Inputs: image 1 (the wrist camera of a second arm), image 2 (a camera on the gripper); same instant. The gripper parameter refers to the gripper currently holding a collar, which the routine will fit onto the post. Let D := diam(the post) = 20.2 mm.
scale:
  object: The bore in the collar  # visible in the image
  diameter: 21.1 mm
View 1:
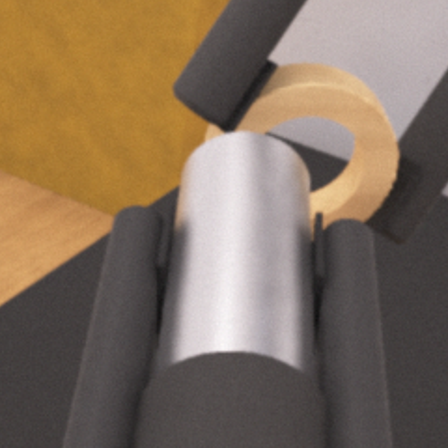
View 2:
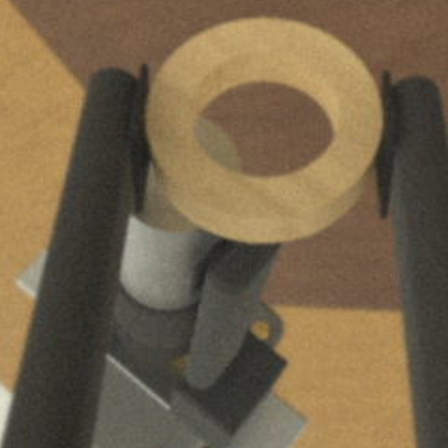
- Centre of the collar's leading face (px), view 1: (304, 169)
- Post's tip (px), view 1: (245, 186)
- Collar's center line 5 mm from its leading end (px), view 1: (300, 154)
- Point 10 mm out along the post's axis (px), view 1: (247, 150)
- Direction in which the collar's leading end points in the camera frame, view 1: [0.18, 0.55, -0.82]
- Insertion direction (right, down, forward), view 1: [0.02, 0.59, -0.81]
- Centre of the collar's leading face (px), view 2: (264, 140)
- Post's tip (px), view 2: (176, 170)
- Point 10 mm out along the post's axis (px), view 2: (179, 146)
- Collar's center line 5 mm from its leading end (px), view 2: (264, 122)
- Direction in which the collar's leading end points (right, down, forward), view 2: [-0.06, 0.58, 0.81]
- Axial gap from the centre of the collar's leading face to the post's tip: 15.4 mm
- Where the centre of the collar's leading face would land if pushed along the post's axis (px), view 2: (254, 177)
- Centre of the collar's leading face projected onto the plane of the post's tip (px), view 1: (306, 224)
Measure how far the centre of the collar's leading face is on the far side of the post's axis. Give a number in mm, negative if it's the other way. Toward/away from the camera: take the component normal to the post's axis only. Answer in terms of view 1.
7.5
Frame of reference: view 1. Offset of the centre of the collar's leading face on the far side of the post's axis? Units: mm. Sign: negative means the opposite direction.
7.5
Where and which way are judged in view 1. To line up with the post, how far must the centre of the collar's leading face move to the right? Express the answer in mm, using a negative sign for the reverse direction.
-9.7
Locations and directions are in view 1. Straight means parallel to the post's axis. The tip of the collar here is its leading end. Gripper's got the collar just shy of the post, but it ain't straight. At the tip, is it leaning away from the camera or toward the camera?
Toward
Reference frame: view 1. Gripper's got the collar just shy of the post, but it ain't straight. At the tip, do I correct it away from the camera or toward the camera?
Away
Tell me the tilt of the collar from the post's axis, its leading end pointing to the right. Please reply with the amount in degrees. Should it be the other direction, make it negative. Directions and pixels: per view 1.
9
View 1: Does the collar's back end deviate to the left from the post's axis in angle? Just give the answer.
Yes
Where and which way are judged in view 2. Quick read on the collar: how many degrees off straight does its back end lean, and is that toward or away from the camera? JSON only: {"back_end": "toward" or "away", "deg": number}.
{"back_end": "away", "deg": 7}
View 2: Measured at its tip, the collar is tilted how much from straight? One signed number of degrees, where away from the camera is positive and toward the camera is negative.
-7°
